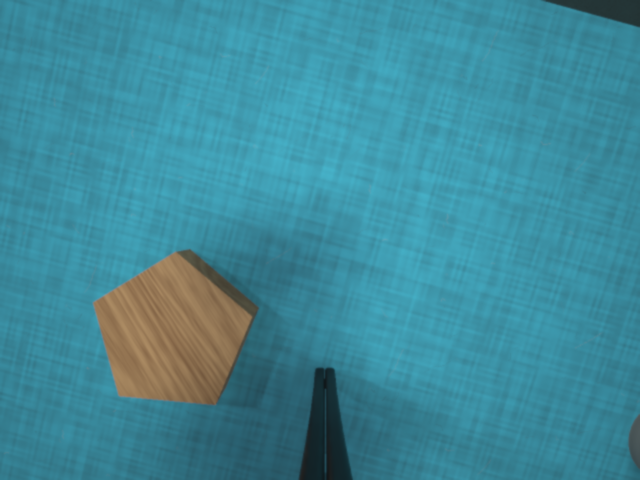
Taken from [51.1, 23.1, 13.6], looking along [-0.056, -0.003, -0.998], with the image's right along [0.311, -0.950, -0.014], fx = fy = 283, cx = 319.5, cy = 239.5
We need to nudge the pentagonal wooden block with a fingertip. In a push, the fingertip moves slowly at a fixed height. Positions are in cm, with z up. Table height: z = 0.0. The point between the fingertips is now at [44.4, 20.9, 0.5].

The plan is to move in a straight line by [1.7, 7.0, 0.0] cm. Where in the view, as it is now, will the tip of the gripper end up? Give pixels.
[194, 294]

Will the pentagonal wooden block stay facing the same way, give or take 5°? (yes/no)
no

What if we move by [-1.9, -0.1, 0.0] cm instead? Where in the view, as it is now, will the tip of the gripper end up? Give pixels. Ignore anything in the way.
[313, 412]
